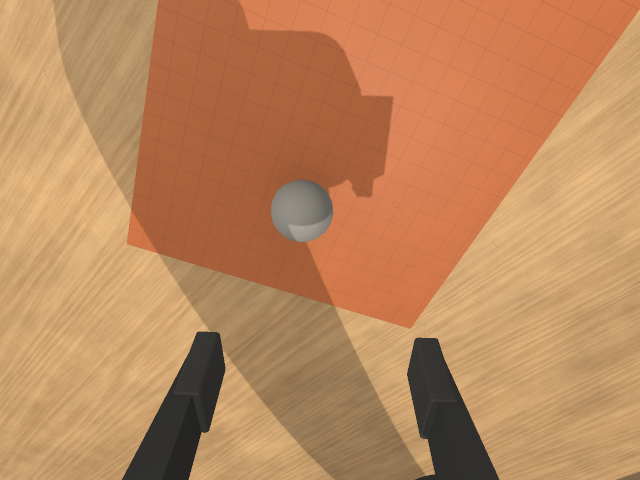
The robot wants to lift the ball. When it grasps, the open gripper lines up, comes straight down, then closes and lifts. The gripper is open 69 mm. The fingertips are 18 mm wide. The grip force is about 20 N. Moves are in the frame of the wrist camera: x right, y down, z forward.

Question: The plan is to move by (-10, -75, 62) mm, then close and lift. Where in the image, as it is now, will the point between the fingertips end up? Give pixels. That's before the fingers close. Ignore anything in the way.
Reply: (299, 177)

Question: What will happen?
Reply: A finger catches its edge, and pushes it aside.
